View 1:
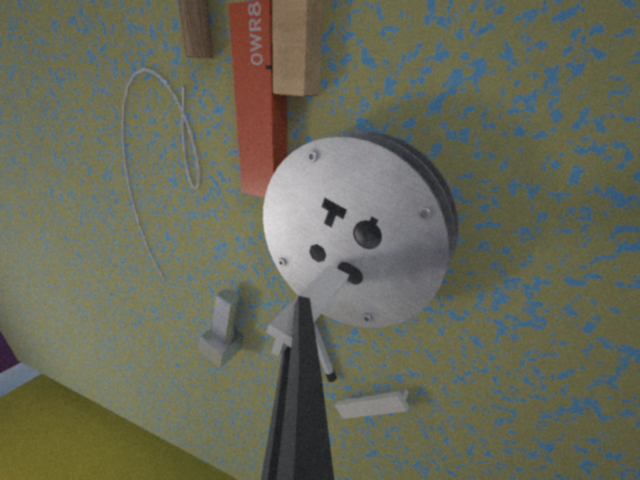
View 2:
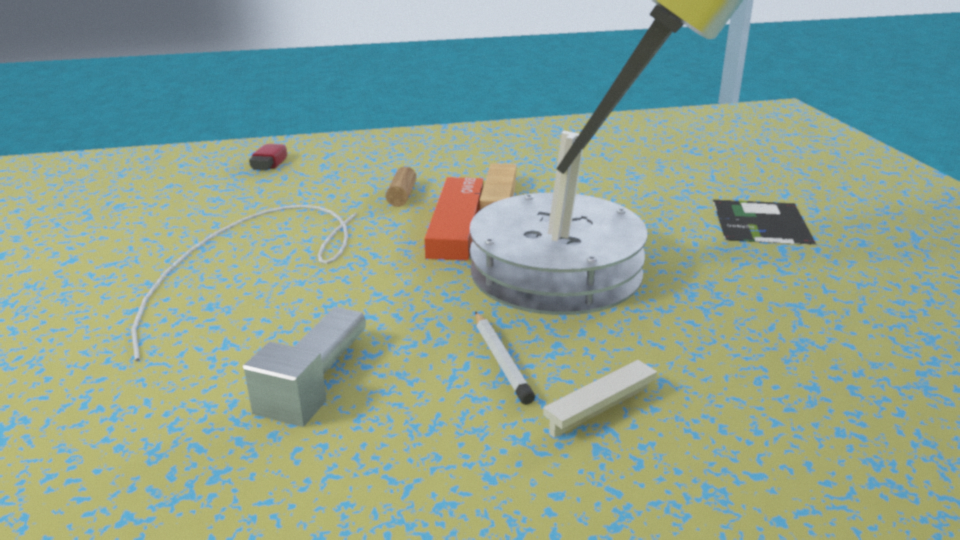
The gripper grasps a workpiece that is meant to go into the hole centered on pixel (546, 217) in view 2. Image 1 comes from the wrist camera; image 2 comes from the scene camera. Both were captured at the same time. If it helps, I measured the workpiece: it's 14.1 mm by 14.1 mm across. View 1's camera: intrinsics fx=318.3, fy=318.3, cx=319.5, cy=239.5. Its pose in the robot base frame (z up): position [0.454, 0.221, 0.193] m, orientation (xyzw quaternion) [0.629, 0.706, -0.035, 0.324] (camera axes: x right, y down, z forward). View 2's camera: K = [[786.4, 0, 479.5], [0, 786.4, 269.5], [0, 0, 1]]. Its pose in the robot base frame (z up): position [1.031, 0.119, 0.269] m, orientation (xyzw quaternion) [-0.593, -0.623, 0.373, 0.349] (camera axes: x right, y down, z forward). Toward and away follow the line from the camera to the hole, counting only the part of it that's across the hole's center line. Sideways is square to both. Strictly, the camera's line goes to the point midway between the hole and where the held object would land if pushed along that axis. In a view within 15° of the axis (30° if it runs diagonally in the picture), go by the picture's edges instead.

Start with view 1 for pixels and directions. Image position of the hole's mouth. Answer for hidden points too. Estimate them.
[331, 214]
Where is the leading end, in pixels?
[335, 278]
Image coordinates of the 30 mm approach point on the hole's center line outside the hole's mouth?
[304, 231]
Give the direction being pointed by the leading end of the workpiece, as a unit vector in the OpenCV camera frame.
[0.41, -0.31, 0.86]
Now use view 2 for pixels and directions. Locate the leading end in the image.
[556, 237]
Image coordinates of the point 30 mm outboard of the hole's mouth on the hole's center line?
[547, 177]
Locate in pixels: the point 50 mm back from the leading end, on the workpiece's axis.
[567, 165]
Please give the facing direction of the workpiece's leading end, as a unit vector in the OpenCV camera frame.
[-0.10, 0.90, 0.42]
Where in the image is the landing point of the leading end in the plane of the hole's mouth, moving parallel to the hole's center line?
[556, 242]
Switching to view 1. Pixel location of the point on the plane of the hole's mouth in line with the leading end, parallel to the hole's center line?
[338, 275]
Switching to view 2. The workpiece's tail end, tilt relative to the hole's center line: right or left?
Right
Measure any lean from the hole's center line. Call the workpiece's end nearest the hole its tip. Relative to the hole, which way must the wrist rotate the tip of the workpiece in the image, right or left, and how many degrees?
Right, 6 degrees
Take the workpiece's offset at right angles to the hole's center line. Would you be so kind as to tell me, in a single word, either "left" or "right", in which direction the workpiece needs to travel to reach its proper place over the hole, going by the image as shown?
left
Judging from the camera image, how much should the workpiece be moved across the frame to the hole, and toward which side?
7.6 mm toward the left
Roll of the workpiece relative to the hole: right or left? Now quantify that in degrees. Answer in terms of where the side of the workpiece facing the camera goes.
Right, 3°
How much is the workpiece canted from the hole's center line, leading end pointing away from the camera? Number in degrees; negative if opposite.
-4
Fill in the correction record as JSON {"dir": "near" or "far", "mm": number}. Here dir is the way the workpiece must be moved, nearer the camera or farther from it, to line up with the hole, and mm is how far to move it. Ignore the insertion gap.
{"dir": "far", "mm": 40.3}
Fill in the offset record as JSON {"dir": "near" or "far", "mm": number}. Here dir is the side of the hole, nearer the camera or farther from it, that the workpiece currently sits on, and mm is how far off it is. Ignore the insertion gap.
{"dir": "near", "mm": 40.3}
